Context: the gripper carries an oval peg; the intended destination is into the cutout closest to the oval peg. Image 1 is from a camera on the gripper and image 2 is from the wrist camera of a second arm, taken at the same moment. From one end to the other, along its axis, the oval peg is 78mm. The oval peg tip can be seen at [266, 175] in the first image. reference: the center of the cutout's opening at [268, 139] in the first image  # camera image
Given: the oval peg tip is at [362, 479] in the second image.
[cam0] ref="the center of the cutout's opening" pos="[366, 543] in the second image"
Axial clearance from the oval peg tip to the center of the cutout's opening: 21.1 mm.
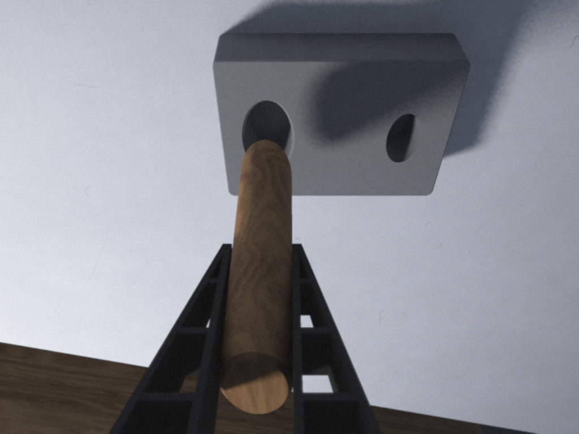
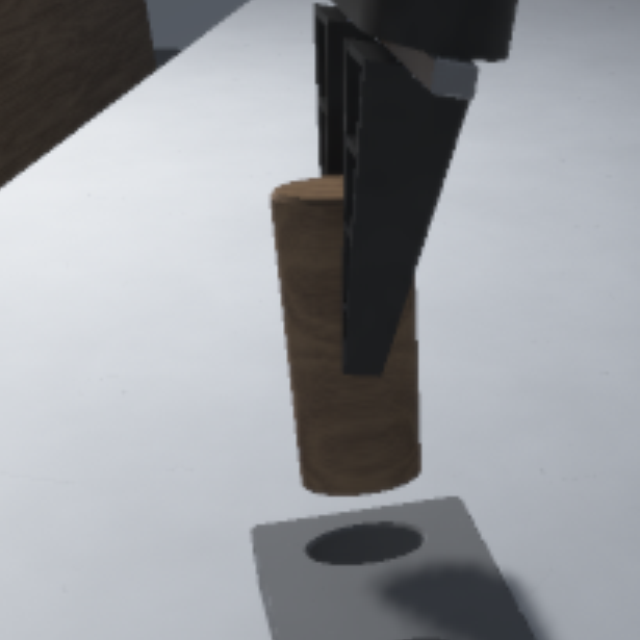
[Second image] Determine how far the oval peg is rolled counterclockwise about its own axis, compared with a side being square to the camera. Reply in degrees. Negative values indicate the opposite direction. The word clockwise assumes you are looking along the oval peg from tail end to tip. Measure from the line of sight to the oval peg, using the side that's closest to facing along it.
+10
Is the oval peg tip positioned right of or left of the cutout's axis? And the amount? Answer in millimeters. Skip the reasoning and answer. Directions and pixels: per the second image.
0 mm
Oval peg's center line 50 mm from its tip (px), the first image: [260, 291]
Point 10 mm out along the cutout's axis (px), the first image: [267, 155]
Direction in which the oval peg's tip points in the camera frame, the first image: [0.00, -0.72, 0.69]
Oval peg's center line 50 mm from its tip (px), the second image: [350, 305]
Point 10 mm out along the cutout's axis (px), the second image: [364, 513]
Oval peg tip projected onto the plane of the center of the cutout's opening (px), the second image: [366, 543]
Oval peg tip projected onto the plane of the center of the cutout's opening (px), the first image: [268, 139]
